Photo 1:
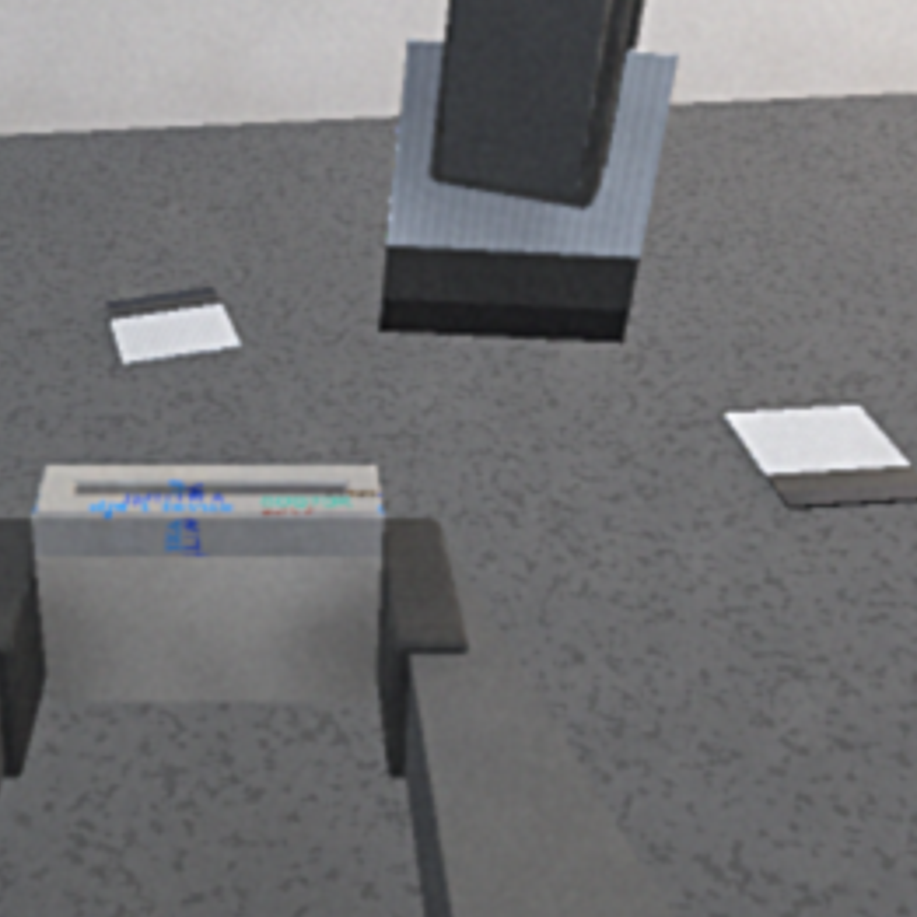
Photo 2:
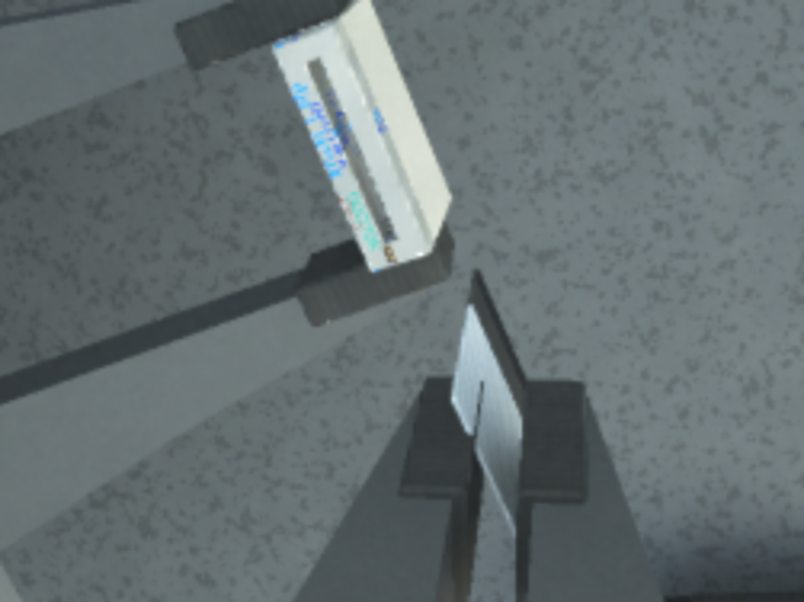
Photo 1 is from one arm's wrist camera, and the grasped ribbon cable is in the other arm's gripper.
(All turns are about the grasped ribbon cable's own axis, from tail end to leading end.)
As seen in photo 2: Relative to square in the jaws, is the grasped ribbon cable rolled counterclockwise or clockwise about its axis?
Counterclockwise
